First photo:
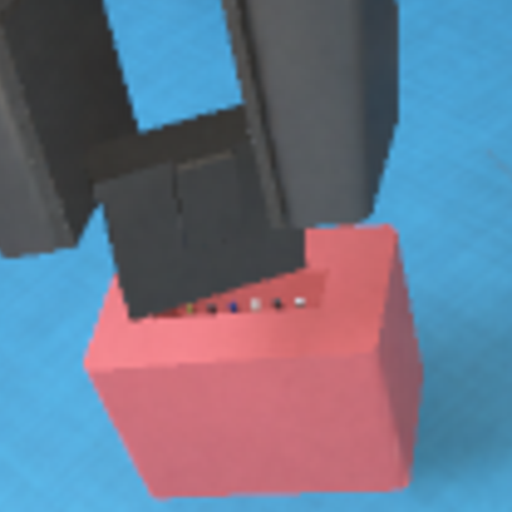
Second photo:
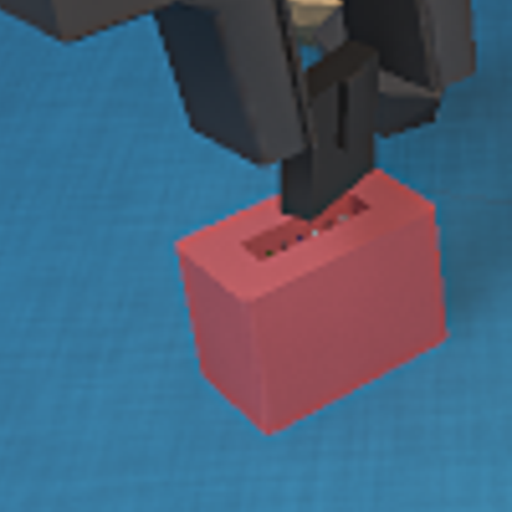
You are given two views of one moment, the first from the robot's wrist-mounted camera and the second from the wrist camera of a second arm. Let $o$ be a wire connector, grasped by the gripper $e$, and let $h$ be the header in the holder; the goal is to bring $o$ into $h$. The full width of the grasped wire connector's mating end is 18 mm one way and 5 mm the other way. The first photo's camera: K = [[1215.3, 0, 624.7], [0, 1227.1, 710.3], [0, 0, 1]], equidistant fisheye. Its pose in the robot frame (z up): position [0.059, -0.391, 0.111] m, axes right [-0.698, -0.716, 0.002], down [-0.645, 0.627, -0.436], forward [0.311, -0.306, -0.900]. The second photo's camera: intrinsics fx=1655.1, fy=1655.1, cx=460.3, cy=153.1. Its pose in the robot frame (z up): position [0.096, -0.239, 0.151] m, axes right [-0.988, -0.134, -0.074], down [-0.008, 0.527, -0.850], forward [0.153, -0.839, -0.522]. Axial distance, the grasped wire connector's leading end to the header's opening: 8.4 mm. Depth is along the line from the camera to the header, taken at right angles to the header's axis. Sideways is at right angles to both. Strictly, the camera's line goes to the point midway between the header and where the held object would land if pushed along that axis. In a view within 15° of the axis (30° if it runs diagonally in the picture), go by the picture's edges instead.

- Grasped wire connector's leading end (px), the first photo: (213, 280)
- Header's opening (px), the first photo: (240, 293)
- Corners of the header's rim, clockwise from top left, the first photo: (165, 281), (328, 269), (320, 307), (153, 319)
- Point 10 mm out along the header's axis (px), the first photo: (217, 224)
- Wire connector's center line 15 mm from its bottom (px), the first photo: (196, 162)
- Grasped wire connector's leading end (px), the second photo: (328, 191)
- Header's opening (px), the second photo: (306, 225)
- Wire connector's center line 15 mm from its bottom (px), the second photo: (330, 90)
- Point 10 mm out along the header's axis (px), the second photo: (297, 165)
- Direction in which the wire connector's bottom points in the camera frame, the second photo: [-0.05, 0.90, 0.44]
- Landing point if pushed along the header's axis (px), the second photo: (335, 242)
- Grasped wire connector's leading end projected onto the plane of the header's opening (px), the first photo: (233, 338)
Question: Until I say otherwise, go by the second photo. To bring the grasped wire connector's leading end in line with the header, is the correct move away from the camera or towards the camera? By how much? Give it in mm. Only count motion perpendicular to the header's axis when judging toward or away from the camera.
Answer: Away, 5 mm
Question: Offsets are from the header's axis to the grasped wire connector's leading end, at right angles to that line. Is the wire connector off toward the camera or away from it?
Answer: toward
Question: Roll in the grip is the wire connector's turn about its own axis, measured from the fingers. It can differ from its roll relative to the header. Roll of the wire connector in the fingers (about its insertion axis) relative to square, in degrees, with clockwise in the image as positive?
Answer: -27°
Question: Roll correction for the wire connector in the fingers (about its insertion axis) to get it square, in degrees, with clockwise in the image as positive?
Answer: 27°
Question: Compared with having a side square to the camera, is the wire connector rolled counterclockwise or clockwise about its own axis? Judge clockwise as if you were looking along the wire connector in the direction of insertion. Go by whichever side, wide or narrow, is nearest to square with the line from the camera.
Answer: Clockwise
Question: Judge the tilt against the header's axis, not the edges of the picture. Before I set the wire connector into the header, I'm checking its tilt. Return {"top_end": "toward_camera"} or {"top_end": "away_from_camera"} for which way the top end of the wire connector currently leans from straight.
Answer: {"top_end": "away_from_camera"}
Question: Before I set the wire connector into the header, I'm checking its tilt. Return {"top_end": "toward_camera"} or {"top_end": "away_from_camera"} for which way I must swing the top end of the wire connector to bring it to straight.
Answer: {"top_end": "toward_camera"}
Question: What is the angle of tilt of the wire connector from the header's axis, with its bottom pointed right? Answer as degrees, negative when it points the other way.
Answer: -8
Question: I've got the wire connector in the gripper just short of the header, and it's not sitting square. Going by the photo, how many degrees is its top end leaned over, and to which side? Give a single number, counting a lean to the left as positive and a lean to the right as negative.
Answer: -8°
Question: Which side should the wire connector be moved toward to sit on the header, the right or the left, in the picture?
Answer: left
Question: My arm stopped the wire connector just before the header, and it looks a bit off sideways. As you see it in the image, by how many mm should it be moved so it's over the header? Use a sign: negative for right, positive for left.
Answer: +4 mm
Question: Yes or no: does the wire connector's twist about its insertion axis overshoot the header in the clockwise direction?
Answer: No
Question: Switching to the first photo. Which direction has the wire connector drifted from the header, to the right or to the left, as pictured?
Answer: It has drifted to the left.
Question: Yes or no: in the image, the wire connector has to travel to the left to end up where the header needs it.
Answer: No
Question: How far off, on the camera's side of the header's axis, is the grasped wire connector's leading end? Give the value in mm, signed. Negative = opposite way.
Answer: +6
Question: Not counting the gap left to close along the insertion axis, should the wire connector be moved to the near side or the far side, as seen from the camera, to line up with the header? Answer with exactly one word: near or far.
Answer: far
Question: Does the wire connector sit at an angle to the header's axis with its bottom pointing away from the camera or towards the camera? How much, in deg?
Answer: Away, 4°
